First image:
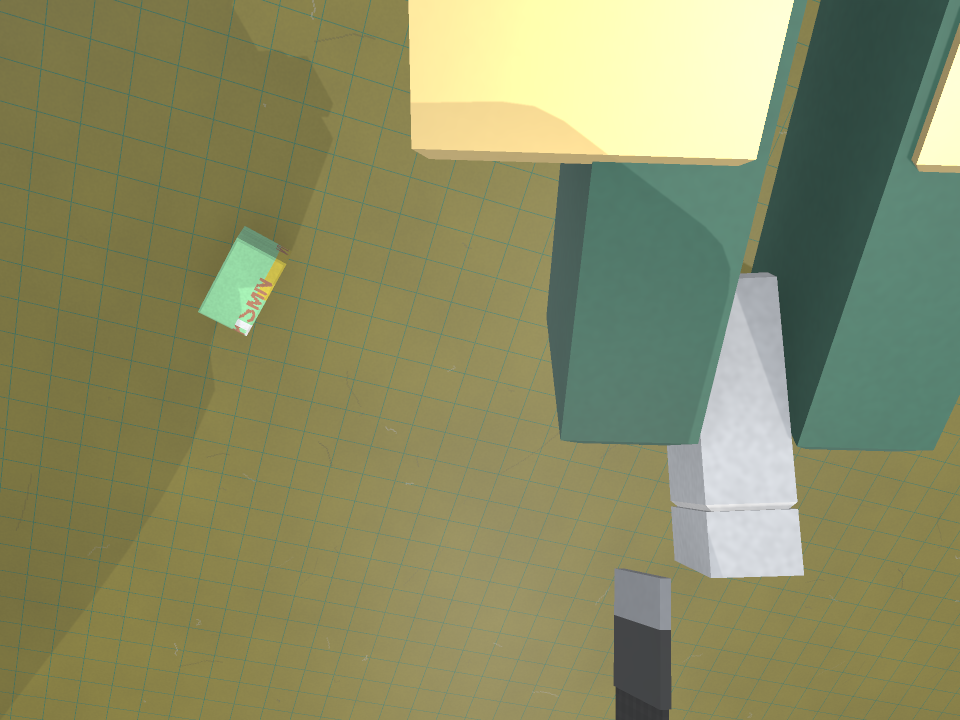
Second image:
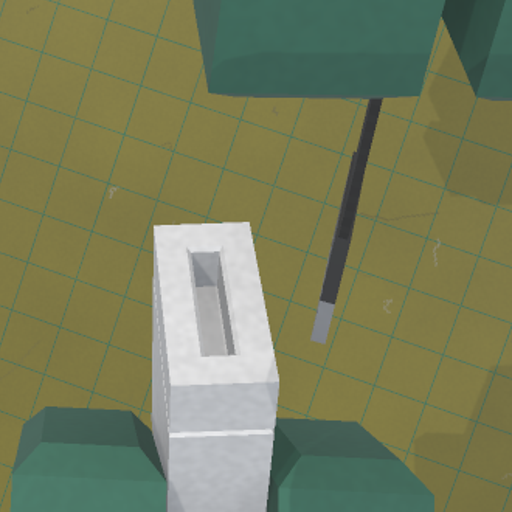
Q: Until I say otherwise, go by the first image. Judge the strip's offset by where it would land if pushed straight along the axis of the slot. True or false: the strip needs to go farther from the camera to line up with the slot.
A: True
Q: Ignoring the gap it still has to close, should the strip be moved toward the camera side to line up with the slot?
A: No
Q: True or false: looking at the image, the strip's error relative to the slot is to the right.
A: False
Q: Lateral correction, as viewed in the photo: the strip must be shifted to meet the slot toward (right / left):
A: Right
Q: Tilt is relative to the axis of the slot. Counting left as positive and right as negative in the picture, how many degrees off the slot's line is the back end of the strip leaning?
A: 4°
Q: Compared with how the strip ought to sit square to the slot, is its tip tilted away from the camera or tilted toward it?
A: Away from the camera
